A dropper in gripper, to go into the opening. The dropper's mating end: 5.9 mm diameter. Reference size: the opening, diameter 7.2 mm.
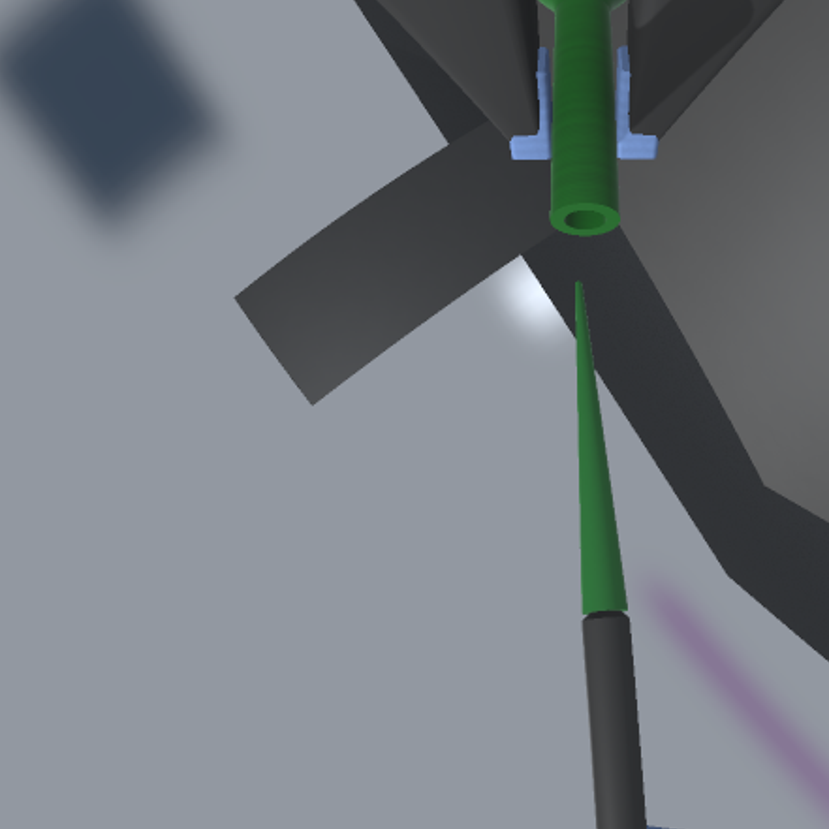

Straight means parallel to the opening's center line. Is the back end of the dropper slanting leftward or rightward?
It slants rightward.
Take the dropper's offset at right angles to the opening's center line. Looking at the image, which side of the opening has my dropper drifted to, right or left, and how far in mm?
Left, 1.2 mm
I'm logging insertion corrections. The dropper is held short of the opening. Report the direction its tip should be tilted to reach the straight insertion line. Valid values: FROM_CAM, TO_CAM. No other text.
TO_CAM
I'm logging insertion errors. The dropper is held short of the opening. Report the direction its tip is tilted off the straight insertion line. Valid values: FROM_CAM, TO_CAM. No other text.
FROM_CAM
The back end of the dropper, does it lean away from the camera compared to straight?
No
